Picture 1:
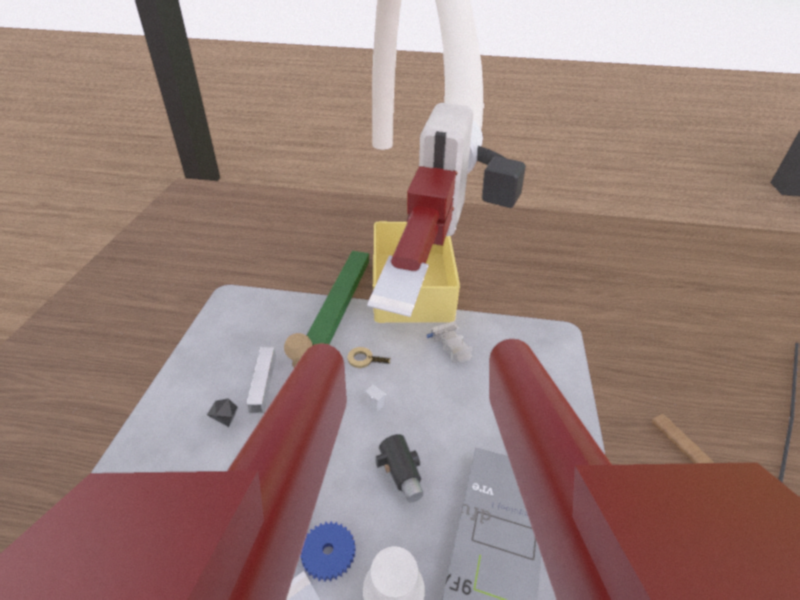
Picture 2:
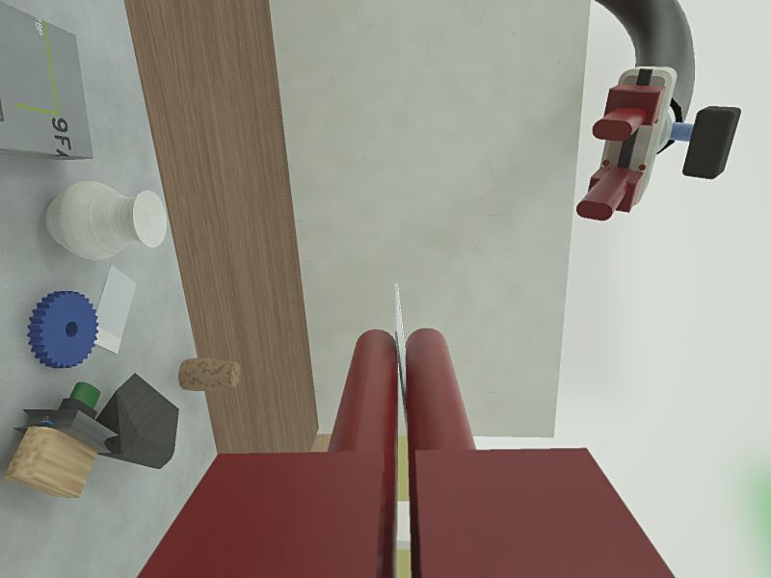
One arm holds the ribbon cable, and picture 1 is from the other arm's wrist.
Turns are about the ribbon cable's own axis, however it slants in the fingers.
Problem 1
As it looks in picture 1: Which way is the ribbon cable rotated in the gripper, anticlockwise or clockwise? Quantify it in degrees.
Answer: Clockwise, 4°
